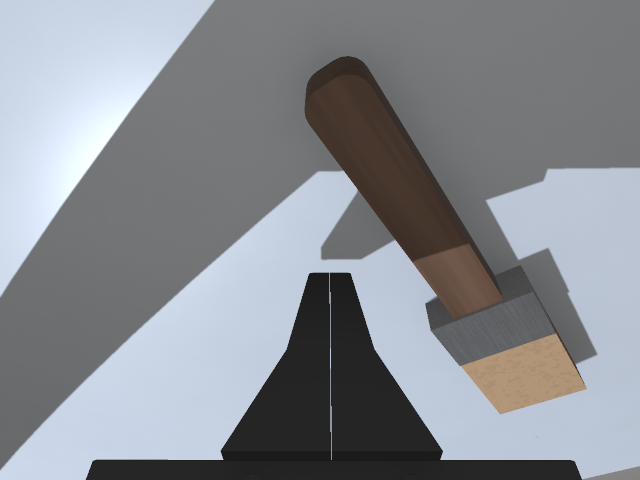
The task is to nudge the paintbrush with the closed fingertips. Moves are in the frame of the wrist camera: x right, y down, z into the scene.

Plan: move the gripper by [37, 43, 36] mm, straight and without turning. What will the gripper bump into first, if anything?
Nothing
